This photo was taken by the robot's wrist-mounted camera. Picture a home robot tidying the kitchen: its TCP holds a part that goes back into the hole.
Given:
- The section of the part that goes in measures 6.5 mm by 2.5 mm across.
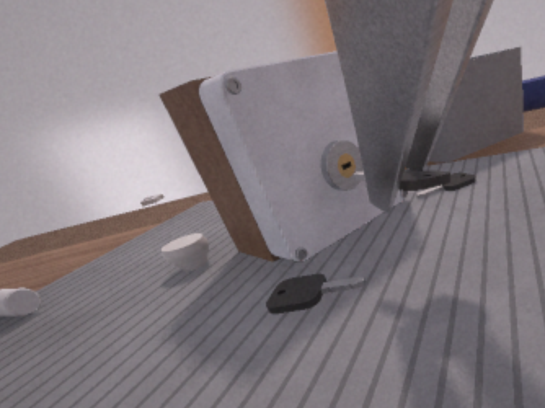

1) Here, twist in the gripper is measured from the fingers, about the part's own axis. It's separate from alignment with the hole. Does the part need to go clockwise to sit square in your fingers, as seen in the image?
No

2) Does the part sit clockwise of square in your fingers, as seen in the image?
Yes

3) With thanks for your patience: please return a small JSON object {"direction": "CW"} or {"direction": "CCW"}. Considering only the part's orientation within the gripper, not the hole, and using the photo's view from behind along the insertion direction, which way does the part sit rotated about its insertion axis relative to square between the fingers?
{"direction": "CW"}

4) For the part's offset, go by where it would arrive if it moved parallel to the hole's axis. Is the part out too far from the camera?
No

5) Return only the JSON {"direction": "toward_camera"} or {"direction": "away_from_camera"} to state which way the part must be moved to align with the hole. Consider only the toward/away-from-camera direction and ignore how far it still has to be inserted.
{"direction": "away_from_camera"}

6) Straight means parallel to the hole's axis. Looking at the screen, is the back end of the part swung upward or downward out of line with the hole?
downward

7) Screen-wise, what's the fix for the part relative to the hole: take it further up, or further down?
Take it further up on the screen.

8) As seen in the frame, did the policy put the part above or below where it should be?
Below

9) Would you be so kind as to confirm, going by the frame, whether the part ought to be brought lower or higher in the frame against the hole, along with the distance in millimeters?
Higher, 4.6 mm
